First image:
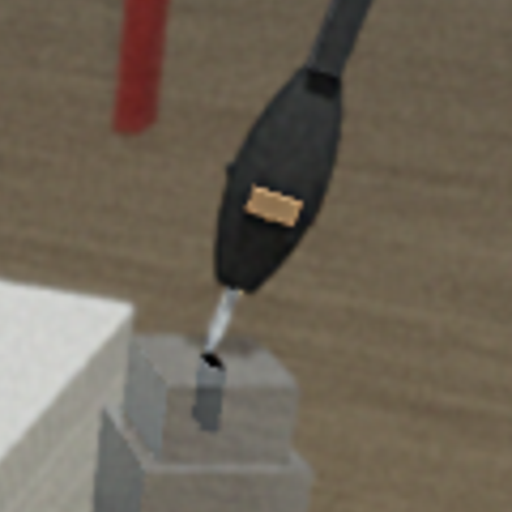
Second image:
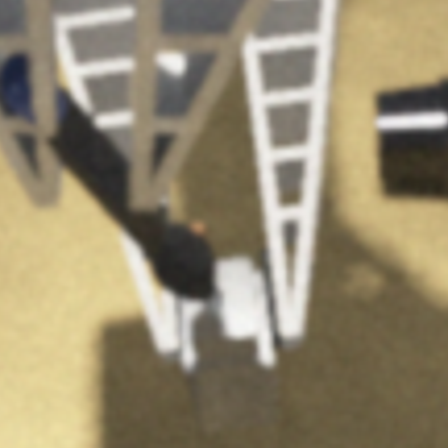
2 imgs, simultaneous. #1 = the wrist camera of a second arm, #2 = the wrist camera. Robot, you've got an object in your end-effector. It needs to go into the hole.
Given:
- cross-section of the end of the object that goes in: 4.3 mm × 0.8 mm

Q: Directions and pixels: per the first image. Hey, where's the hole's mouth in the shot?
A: [211, 360]
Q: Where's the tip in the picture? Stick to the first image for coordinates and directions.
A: [208, 350]
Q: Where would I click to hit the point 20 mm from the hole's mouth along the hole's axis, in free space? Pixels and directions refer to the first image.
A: [243, 111]
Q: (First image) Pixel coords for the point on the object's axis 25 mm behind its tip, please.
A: [331, 48]
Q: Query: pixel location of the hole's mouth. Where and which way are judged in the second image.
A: [220, 298]
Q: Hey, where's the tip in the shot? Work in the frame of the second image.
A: [220, 306]
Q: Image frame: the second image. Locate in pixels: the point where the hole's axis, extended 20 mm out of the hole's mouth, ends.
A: [204, 221]
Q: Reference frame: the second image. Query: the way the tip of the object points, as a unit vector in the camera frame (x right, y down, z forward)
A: [0.45, 0.42, 0.79]
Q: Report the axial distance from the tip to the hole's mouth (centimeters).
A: 0.0 cm
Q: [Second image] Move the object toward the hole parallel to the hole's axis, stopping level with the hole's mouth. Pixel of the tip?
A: [220, 308]
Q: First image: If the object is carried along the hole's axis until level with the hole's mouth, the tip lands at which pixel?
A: [207, 354]
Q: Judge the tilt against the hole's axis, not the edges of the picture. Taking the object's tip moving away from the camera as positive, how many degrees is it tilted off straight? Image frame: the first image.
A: -8°
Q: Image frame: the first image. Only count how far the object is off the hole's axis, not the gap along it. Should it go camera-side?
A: Yes.
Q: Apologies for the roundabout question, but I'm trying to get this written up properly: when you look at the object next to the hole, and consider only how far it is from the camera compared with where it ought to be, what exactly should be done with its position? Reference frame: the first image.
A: Move it closer to the camera
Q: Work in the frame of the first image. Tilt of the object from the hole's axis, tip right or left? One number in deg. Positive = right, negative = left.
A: -15
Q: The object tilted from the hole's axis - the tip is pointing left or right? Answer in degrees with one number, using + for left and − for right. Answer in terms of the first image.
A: 15
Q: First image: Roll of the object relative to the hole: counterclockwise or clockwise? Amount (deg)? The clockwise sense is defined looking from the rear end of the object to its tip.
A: Can't tell exactly from this view: probably between 41° clockwise and 4° clockwise. I'd look again from closer, or from another side.
